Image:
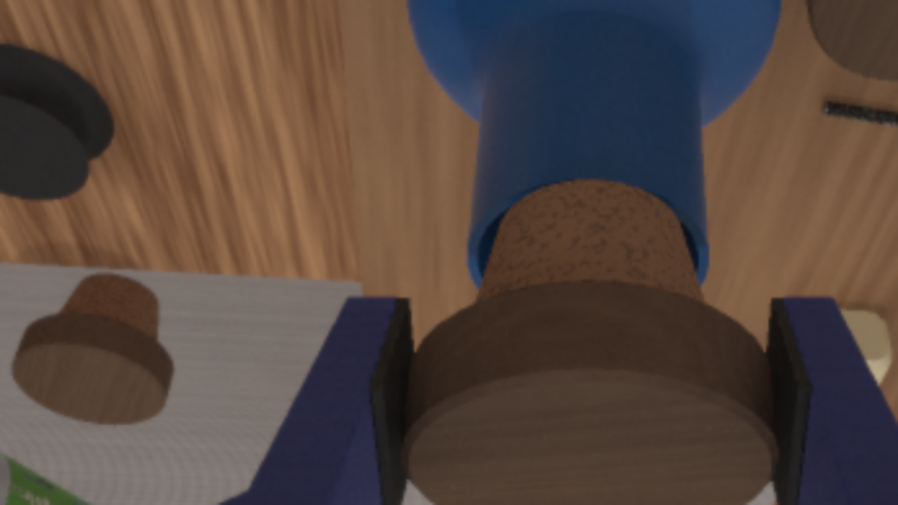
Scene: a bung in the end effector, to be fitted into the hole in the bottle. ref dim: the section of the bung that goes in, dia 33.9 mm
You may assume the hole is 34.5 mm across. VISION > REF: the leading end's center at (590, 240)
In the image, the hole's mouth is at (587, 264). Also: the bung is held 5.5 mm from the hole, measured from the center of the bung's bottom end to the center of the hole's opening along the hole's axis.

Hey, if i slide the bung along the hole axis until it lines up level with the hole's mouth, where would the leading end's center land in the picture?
(590, 212)
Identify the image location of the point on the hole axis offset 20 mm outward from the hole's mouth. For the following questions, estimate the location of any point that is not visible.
(585, 370)
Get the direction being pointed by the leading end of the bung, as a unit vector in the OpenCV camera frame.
[0.01, -0.84, 0.54]
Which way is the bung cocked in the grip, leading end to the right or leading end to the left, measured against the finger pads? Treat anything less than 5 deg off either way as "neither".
neither
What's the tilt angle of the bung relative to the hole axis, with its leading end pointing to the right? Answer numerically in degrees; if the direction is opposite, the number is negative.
-1
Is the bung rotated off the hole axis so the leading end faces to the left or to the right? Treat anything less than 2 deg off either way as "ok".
ok
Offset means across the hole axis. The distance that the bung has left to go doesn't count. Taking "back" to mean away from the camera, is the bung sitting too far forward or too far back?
too far forward
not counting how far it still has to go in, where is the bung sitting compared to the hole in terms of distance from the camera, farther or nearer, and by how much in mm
nearer, 12 mm
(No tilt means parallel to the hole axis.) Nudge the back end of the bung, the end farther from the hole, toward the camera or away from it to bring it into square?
Toward the camera
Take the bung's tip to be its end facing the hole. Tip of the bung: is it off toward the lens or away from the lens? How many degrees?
Toward the lens, 3°
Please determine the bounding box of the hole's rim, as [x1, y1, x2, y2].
[477, 187, 698, 329]
